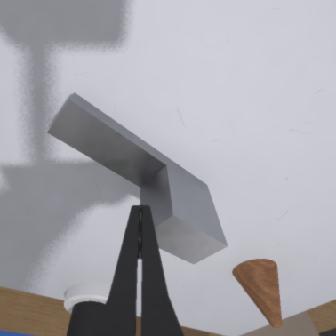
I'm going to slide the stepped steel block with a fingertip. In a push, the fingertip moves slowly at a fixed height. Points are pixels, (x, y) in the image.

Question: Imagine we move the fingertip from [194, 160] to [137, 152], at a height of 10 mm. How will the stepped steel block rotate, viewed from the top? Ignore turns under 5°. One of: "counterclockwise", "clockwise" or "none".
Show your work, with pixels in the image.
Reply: In the image, it goes mostly left.
The center of mass is at [162, 192]. Projected to the push's height, it's at [161, 179].
The push's line passes above the center of mass.
Pushing left, above the center of mass, turns it counterclockwise.
Answer: counterclockwise
